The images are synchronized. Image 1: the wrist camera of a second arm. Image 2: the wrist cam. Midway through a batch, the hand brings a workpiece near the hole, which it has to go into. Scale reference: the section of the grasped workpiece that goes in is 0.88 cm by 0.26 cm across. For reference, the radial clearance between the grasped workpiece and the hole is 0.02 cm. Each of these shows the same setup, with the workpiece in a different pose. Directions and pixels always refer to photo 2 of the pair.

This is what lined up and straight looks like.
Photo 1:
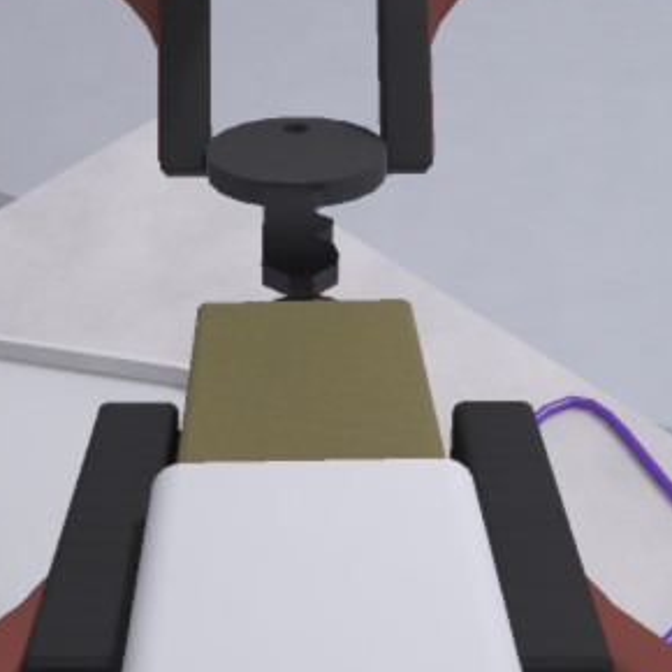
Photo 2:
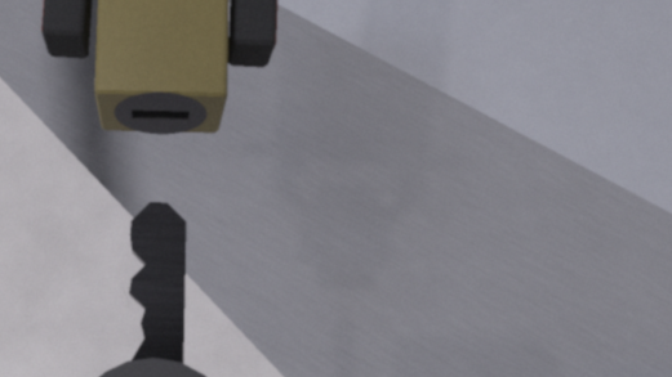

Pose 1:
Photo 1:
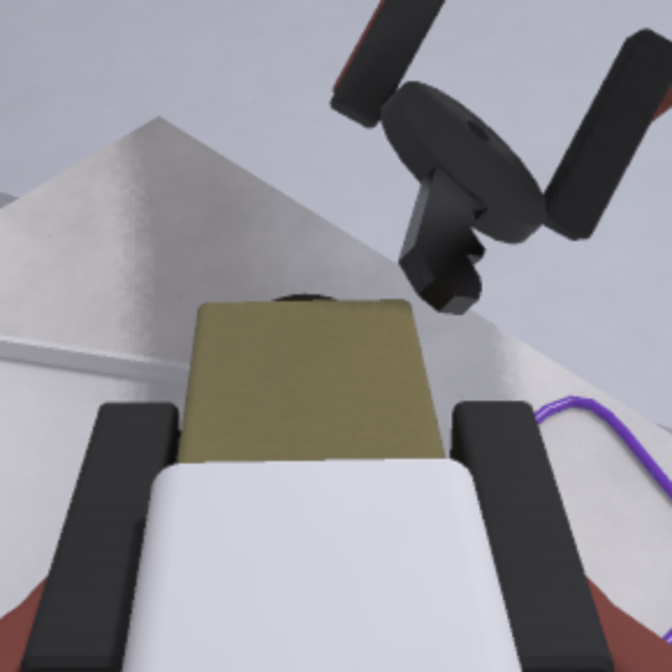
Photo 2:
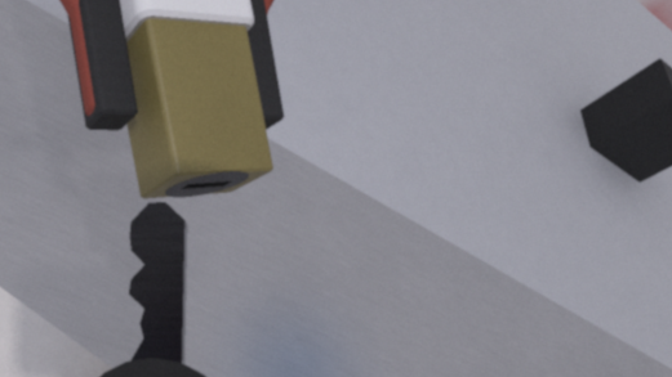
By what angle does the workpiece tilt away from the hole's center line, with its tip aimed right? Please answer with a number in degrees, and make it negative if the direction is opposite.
12
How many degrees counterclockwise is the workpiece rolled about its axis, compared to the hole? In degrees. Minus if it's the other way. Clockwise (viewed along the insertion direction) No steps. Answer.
39
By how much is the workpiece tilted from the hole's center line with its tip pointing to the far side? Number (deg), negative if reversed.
7
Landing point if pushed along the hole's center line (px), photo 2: (154, 180)
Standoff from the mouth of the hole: 4 mm

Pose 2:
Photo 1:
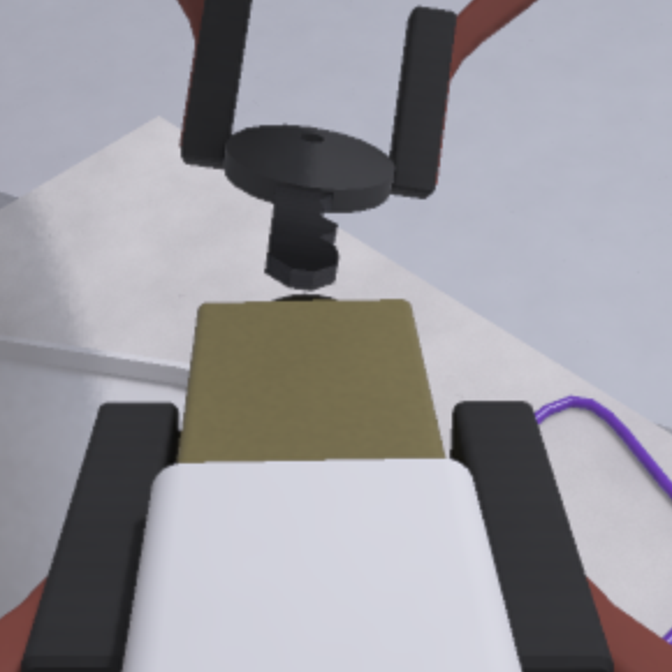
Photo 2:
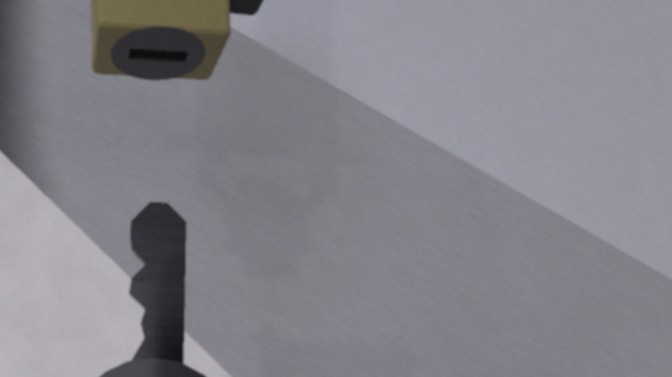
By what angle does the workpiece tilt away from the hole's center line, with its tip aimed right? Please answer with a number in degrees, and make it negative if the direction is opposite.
3
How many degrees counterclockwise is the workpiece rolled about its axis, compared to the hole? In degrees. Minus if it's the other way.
9
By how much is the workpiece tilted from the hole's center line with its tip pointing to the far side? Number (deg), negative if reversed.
-1
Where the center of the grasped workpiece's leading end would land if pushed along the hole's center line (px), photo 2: (154, 67)
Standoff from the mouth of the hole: 23 mm

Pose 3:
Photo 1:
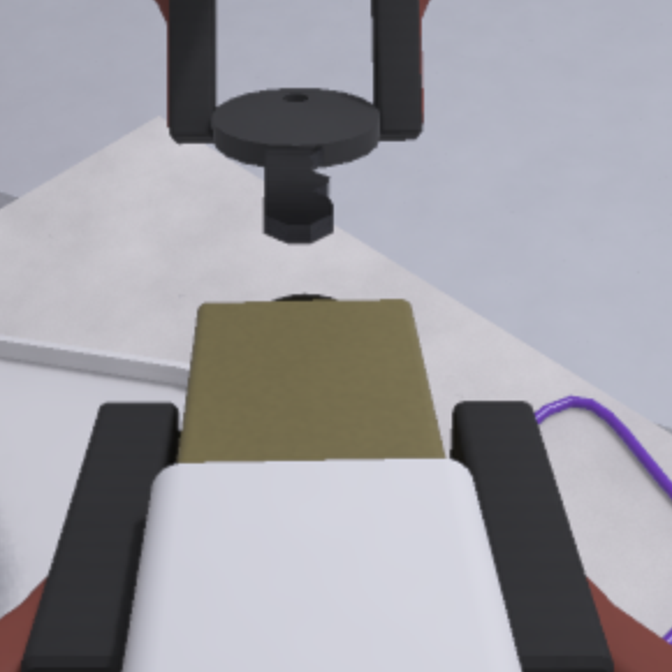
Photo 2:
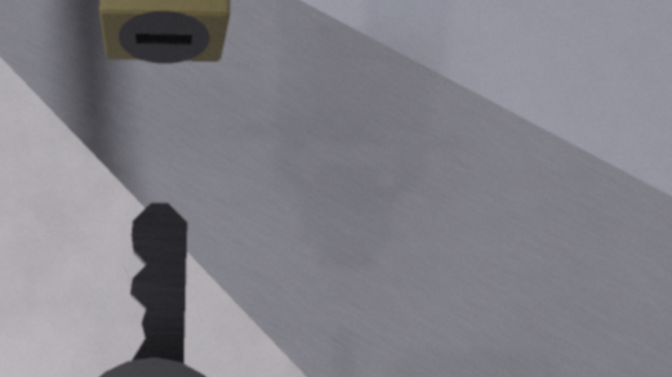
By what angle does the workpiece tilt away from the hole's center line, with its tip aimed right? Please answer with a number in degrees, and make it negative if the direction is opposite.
0
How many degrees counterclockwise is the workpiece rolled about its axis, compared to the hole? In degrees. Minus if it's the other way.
0
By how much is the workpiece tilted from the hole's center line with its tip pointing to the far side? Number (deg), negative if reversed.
0
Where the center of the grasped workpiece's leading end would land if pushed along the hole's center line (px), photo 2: (163, 39)
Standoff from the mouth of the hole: 28 mm
